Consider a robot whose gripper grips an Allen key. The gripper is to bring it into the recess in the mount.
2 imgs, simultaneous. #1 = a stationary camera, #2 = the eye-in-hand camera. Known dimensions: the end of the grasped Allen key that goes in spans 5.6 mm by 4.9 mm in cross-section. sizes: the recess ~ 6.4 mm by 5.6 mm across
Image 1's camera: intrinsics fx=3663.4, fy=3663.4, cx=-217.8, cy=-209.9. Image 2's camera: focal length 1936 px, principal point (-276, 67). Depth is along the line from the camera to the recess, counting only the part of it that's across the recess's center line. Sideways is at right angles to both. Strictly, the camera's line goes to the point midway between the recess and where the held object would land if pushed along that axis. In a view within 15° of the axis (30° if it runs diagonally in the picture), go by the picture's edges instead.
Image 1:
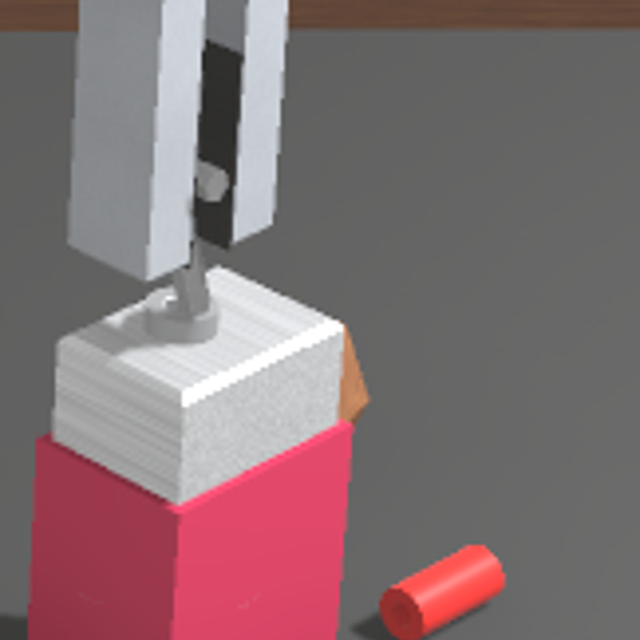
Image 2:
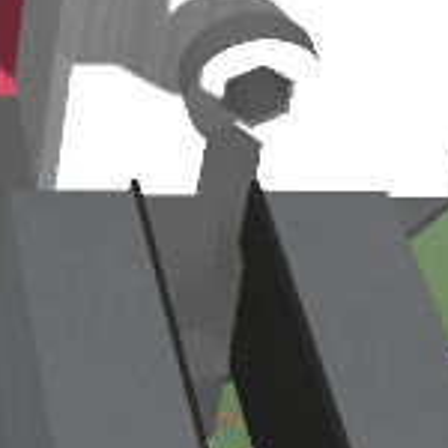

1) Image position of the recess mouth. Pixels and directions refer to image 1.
(182, 304)
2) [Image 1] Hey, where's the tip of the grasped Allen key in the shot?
(195, 307)
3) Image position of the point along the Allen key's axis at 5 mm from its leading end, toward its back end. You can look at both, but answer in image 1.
(190, 284)
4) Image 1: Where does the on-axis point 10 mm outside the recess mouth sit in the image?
(185, 250)
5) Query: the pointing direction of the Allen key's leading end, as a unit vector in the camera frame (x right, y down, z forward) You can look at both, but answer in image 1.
[0.21, 0.83, 0.52]
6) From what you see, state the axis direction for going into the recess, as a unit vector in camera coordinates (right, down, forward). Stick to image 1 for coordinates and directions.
[-0.02, 0.94, 0.34]
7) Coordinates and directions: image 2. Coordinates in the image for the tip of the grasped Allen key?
(232, 147)
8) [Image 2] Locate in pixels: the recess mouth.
(256, 96)
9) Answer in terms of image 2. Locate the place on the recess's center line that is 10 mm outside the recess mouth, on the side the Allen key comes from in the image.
(282, 167)
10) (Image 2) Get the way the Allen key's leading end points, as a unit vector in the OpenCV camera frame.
[0.31, -0.56, 0.77]
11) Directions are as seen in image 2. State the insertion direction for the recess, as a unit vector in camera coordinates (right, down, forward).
[0.00, -0.59, 0.81]
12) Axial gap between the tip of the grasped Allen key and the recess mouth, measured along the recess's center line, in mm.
2 mm
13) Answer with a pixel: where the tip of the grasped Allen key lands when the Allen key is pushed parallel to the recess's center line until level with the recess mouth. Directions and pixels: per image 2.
(228, 135)
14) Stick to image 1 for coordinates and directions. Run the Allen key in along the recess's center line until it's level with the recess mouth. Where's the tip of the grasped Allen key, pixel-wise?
(194, 317)
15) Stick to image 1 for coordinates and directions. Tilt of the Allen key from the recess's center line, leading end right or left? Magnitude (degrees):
Right, 11°
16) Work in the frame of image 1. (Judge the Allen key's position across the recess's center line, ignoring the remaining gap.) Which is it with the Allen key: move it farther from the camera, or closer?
Move it farther from the camera, 4 mm.
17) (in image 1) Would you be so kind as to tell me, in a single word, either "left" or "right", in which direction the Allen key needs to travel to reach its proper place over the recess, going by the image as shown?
left
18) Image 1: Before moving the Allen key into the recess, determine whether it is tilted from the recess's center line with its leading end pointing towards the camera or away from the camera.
Away
